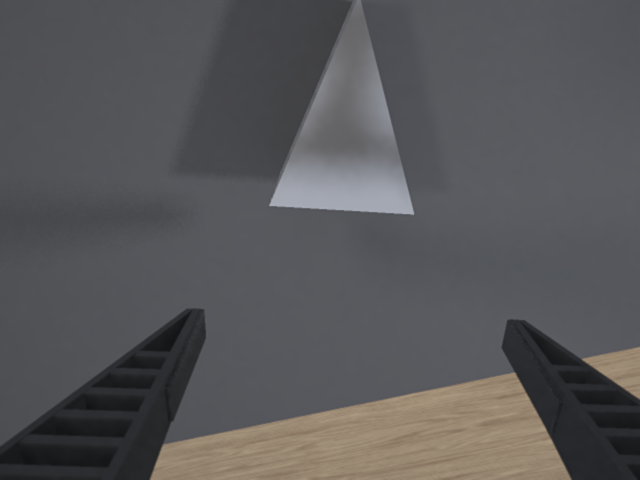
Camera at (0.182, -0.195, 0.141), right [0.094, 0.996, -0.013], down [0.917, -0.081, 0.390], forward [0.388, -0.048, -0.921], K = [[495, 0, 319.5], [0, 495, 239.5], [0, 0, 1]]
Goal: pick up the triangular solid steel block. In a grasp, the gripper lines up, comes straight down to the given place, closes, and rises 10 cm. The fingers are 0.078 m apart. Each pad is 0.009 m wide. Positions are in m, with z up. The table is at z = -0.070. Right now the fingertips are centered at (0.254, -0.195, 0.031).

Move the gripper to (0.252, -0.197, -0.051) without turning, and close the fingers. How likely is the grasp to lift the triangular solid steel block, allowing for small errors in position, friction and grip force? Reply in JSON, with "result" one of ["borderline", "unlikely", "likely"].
{"result": "unlikely"}

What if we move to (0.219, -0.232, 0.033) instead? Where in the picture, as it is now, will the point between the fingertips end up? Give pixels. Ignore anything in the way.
(187, 219)

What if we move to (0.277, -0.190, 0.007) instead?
(368, 346)

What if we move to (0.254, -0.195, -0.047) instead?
(344, 221)

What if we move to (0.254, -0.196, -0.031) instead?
(343, 236)
